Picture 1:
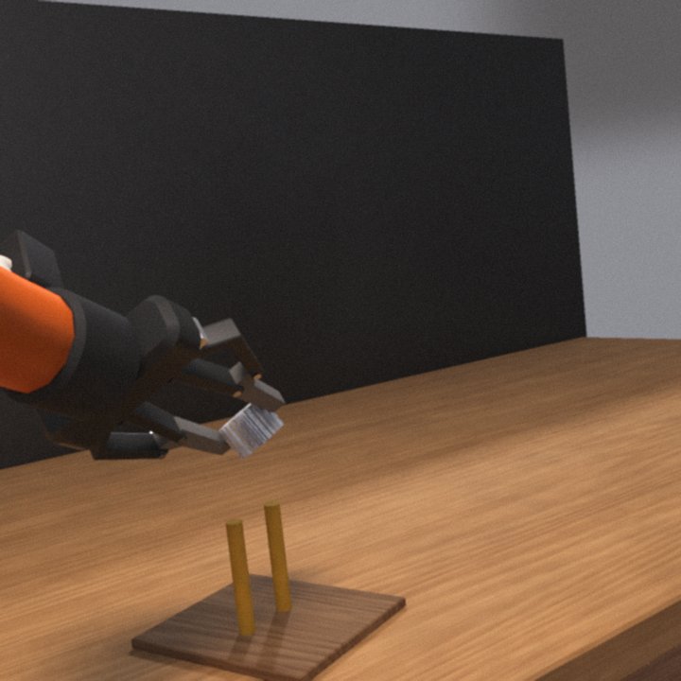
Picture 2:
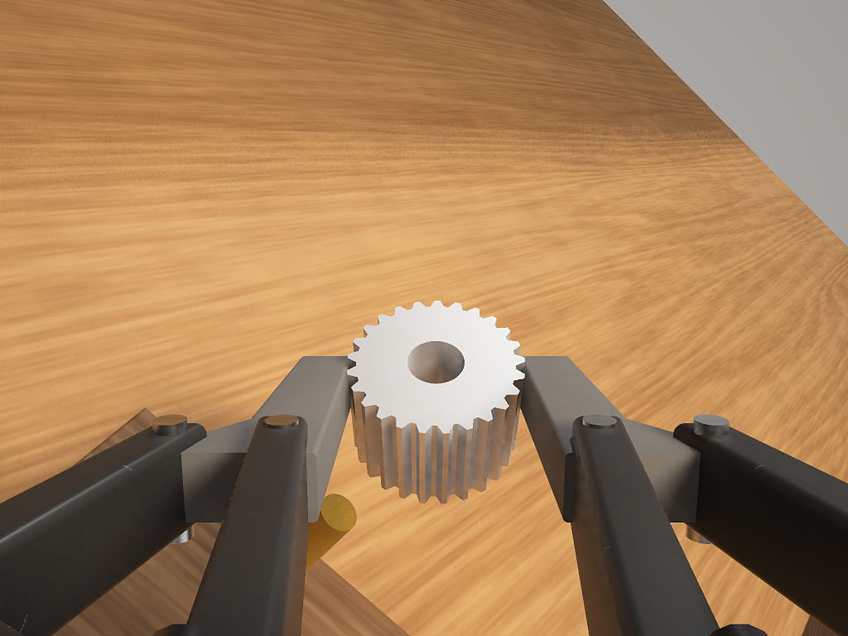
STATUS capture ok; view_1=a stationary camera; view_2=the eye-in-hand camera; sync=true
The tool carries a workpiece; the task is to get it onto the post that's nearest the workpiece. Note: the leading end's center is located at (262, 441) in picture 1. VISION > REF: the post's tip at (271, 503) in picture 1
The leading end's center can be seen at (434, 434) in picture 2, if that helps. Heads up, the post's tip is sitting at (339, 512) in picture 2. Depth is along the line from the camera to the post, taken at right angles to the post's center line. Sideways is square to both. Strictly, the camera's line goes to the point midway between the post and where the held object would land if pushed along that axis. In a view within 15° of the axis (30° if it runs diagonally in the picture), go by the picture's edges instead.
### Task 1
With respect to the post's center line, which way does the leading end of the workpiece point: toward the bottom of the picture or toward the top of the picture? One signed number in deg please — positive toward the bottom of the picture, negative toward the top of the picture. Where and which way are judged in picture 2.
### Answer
26
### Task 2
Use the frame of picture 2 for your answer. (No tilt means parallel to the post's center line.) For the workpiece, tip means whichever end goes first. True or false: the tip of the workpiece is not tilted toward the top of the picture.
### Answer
True
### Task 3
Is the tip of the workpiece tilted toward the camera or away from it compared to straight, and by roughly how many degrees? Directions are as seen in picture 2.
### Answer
Away from the camera, 23°
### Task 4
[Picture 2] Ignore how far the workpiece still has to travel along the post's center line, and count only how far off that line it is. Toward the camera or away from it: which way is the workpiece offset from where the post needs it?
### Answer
Toward
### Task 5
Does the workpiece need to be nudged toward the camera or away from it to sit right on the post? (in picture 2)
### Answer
Away from it
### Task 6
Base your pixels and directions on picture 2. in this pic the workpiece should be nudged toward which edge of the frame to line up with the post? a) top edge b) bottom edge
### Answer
a
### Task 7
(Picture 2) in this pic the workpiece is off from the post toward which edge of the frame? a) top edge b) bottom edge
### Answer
b
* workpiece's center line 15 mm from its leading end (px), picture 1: (246, 422)
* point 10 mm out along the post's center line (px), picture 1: (269, 487)
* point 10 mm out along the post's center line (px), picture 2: (360, 491)
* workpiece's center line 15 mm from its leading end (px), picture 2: (435, 386)
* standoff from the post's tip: 39.8 mm
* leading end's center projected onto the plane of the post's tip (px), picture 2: (338, 526)
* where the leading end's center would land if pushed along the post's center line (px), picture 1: (270, 505)
